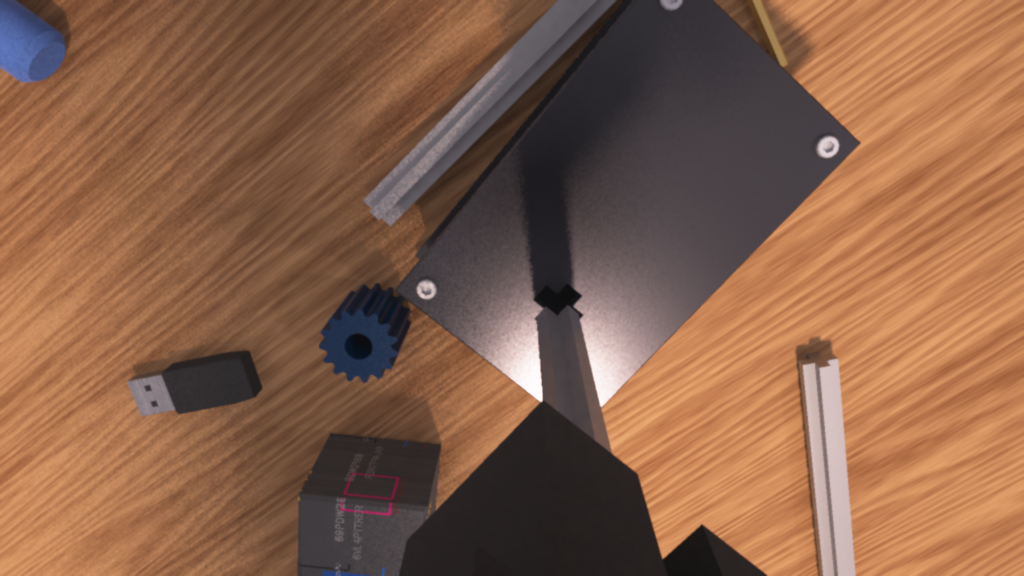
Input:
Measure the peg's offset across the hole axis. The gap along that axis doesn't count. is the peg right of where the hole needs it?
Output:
no
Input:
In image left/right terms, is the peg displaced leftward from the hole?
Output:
Yes
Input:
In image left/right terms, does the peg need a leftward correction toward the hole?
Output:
No
